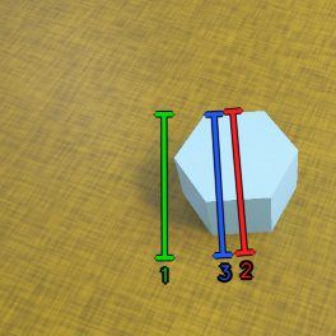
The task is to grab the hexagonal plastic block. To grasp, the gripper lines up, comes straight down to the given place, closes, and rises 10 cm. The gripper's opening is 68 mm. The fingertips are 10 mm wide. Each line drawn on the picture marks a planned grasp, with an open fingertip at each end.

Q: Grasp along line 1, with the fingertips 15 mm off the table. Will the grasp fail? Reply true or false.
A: true
